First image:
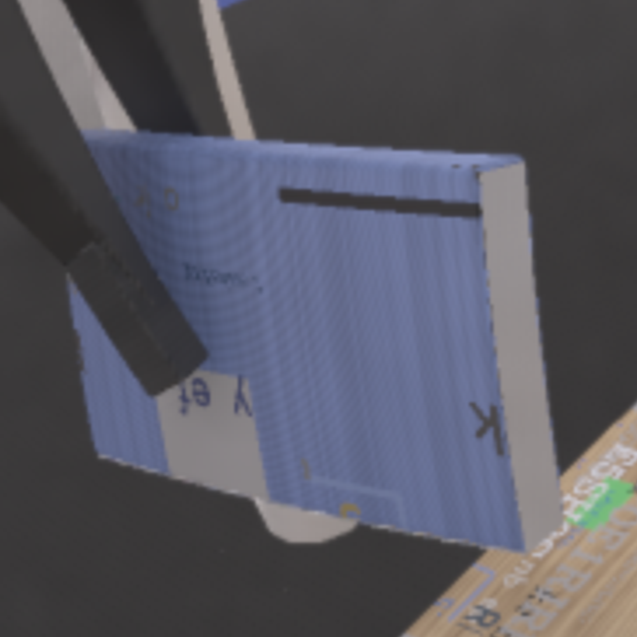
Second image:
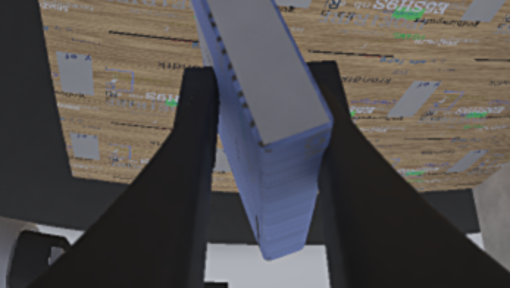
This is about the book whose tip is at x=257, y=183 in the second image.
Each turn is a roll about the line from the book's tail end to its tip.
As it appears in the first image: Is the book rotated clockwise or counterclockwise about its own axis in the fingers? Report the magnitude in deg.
clockwise, 18 deg
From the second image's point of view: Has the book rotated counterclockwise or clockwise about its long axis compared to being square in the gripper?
counterclockwise
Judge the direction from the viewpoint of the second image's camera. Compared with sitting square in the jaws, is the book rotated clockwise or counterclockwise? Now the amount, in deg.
counterclockwise, 18 deg
